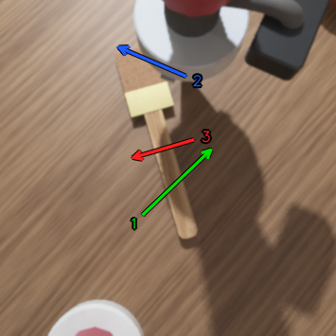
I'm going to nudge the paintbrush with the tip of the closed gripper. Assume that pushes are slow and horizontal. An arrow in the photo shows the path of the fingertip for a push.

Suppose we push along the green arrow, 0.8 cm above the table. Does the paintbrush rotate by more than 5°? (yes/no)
yes
